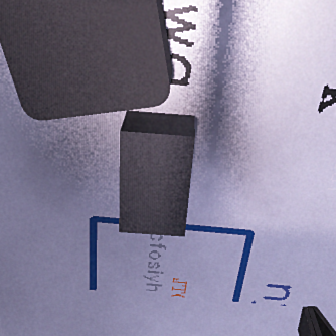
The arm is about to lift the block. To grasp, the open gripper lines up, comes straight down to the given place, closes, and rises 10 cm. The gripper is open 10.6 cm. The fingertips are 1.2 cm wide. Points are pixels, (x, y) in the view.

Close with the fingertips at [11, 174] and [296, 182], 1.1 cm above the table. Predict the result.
It's held firmly, and lifts cleanly.
